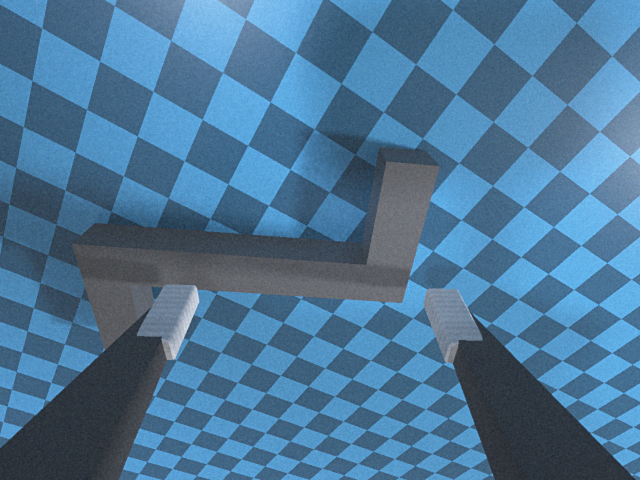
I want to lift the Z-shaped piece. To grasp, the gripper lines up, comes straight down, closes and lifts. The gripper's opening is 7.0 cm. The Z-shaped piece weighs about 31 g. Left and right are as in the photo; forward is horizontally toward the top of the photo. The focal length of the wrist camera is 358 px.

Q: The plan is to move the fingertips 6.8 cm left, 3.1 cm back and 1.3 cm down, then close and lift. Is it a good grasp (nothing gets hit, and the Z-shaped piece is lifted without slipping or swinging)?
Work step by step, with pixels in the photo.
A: Open fingertips: (44, 336) and (229, 338)
Their height above the table: 0.8 cm
Way in: clear.
The fingers overlap it by 0.6 cm from their tips.
Width at the pads: 1.4 cm
Once gripped, the pads press on it head-on.
Weight: about 31 g
Center of mass: (249, 263), 6.0 cm horizontally from the middle of where it's gripped
The pads can hold that.
Answer: Yes
